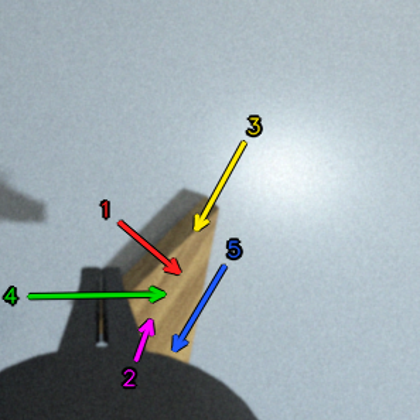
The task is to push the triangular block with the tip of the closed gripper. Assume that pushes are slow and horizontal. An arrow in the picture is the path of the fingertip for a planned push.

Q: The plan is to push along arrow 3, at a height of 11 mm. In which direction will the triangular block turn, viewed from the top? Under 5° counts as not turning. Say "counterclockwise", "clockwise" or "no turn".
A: no turn
